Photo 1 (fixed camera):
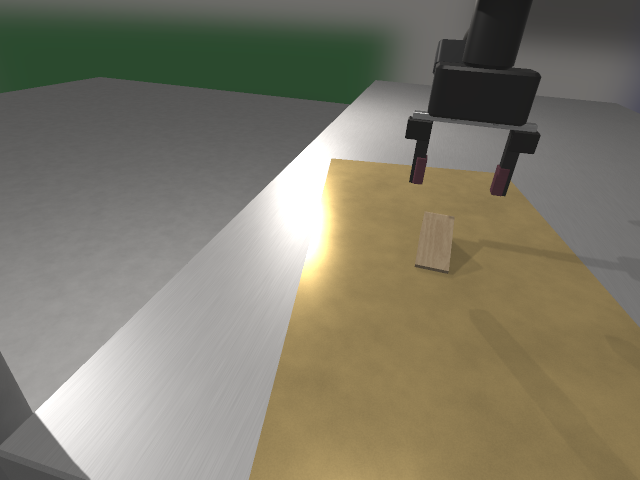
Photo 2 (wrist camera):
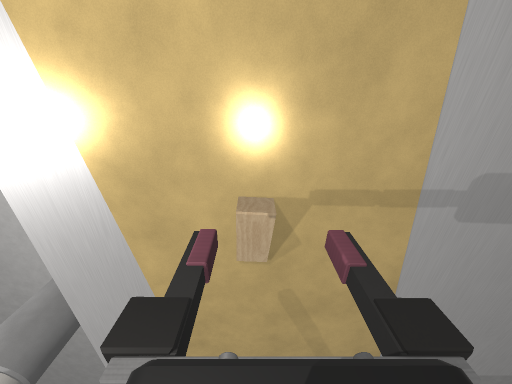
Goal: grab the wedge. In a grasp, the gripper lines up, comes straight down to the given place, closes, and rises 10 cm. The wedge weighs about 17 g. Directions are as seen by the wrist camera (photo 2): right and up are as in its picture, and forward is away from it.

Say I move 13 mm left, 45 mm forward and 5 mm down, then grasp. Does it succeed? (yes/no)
yes

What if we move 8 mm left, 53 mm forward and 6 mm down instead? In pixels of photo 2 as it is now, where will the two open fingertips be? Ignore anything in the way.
(220, 230) and (294, 230)

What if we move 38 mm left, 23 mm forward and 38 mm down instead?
(169, 284) and (259, 284)

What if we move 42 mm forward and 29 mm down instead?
(228, 261) and (307, 261)

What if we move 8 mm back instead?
(214, 241) and (331, 242)
